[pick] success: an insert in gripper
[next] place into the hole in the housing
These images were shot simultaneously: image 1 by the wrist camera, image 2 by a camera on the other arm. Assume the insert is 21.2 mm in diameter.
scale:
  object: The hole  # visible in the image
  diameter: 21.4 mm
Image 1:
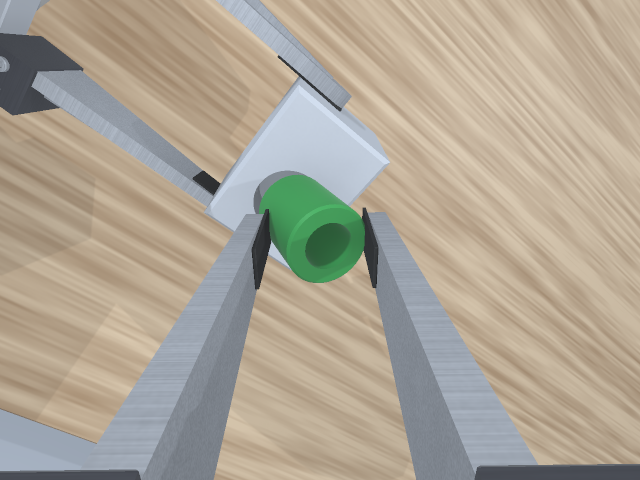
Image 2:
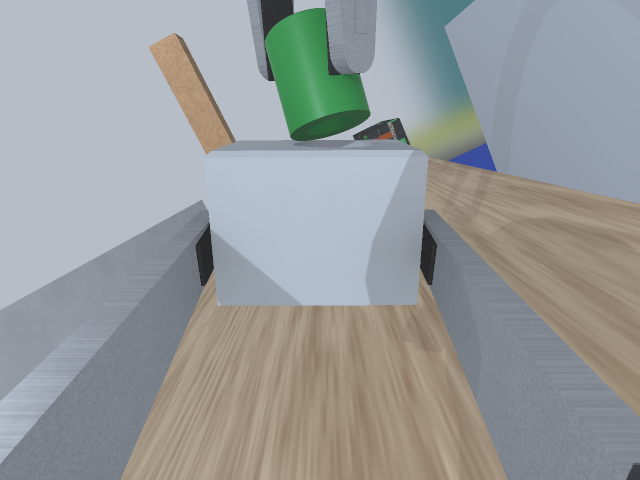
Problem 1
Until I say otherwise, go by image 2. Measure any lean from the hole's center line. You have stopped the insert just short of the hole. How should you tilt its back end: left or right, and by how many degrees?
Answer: Right, 15.6°
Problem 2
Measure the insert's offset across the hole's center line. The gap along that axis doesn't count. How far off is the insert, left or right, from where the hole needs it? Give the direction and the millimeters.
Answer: 1.3 mm left
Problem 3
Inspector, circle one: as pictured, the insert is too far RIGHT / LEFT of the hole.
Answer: Left
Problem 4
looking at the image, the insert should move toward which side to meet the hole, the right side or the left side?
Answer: the right side
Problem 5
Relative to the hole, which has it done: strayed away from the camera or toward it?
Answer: away
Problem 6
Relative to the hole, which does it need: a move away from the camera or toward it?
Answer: toward
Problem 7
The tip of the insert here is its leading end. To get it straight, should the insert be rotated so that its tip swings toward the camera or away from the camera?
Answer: Away from the camera
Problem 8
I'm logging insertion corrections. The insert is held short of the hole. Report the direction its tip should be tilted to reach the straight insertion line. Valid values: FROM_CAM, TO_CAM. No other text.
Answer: FROM_CAM
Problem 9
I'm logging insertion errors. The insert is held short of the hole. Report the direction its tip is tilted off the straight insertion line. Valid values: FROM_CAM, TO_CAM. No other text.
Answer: TO_CAM
